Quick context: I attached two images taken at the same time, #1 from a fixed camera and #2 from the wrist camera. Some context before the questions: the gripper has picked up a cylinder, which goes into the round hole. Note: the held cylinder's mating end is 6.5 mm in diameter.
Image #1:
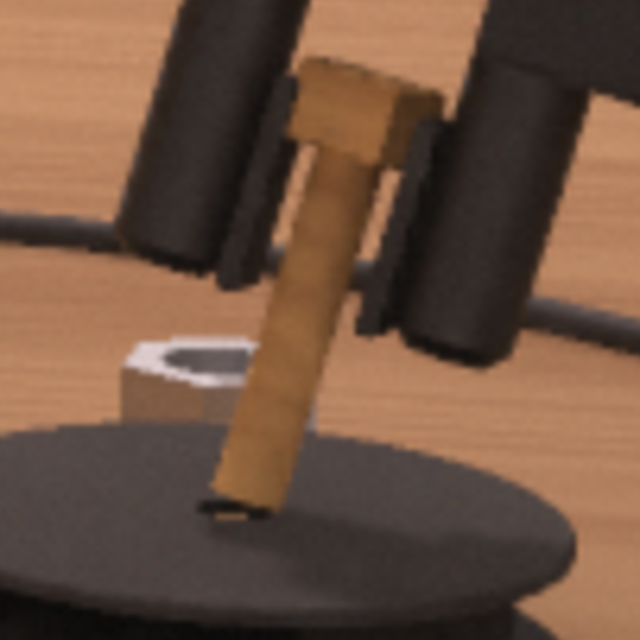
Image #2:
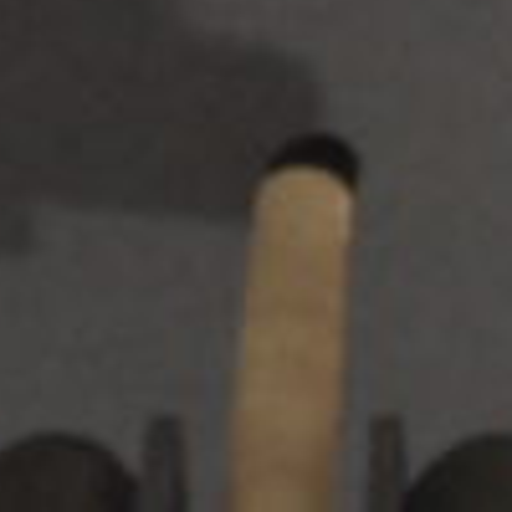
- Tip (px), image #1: (246, 497)
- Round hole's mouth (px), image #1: (234, 510)
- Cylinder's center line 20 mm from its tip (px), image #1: (310, 289)
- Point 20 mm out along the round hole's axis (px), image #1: (245, 296)
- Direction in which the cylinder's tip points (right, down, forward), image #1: [-0.28, 0.96, 0.06]
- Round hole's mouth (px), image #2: (311, 176)
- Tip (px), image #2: (302, 202)
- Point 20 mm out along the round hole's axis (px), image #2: (357, 426)
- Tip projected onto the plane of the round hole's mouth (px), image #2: (300, 191)
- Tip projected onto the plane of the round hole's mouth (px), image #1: (246, 508)
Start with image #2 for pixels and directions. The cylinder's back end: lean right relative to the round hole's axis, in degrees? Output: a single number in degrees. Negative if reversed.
-13
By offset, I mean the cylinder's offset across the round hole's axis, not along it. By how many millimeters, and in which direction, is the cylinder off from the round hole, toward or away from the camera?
1.0 mm away from the camera
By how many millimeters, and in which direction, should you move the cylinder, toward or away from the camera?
1.0 mm toward the camera
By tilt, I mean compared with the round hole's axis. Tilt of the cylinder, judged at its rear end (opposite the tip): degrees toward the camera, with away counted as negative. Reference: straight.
-8°
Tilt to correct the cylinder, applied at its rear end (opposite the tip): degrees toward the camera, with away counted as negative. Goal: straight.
8°
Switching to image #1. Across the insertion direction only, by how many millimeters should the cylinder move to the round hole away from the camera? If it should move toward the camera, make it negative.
-0.9 mm
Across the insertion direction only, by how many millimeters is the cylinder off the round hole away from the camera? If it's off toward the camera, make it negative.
+0.9 mm
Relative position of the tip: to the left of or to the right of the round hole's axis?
Right
